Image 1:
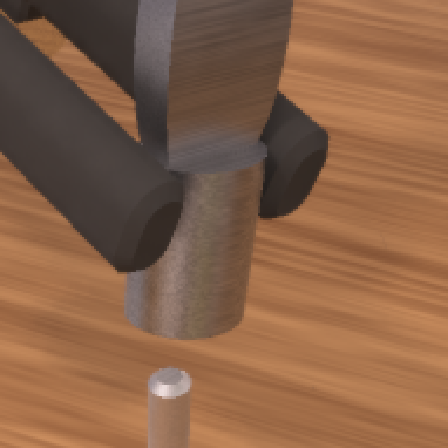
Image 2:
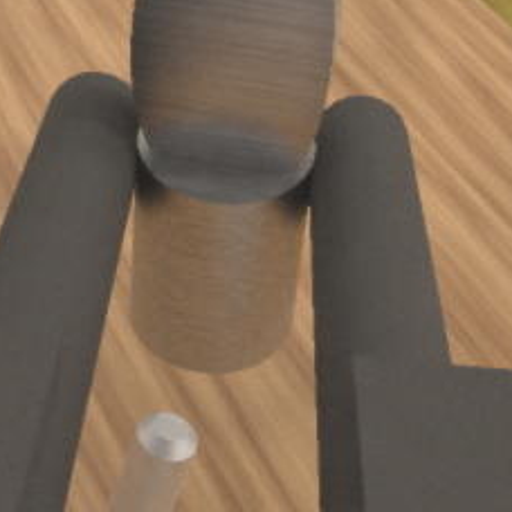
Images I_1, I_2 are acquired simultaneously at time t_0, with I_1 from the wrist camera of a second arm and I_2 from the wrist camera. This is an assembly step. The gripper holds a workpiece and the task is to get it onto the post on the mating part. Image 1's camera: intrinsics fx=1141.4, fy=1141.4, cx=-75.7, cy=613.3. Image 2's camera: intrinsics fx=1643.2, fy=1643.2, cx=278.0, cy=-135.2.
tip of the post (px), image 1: (169, 376)
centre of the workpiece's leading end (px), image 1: (183, 312)
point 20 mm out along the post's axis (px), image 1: (171, 269)
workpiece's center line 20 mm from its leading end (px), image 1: (198, 169)
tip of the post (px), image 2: (171, 427)
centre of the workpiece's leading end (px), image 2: (211, 310)
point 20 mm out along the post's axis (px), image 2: (228, 279)
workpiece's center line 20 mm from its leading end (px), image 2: (225, 162)
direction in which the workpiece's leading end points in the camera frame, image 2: [-0.08, 0.84, 0.53]
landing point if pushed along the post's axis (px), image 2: (173, 409)
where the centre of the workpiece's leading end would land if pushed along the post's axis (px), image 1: (181, 384)

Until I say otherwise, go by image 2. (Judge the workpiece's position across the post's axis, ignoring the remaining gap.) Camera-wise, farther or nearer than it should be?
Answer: Farther

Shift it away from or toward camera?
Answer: Toward

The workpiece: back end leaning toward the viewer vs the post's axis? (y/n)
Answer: yes

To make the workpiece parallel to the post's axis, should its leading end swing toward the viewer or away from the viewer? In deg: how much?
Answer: 10 degrees toward

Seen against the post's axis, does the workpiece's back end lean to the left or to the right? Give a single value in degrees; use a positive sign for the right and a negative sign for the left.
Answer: -11

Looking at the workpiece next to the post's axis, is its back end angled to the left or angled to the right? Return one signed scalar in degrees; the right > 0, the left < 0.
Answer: -11

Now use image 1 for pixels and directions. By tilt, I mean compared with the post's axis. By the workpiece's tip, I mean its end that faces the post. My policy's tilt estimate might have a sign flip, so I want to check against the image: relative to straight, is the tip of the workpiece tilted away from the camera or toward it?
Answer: The tip is tilted toward the camera.

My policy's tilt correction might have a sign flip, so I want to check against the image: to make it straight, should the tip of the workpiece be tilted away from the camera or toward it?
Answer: The tip should be tilted away from the camera.

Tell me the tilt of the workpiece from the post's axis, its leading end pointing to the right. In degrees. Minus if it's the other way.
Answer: -4
